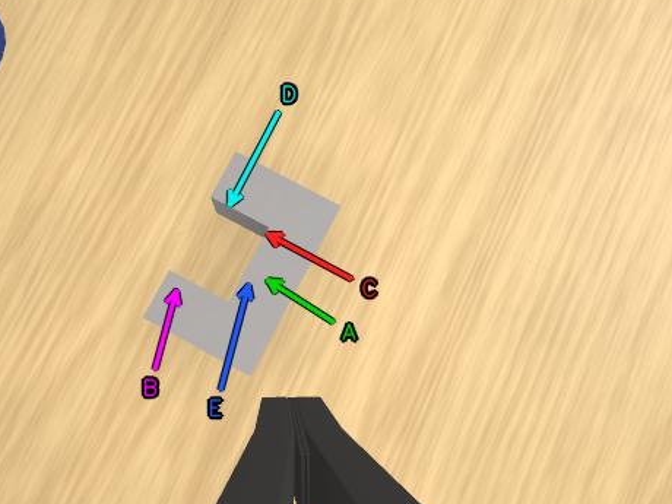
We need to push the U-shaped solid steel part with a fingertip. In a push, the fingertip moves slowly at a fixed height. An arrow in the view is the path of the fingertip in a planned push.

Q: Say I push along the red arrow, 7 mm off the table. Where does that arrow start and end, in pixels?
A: From [351, 278] to [268, 234]

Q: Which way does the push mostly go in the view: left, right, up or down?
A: left

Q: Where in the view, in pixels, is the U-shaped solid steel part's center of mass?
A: [250, 269]

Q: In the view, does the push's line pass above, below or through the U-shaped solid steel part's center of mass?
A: Above it

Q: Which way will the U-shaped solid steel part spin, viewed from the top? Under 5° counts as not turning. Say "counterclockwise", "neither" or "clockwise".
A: counterclockwise
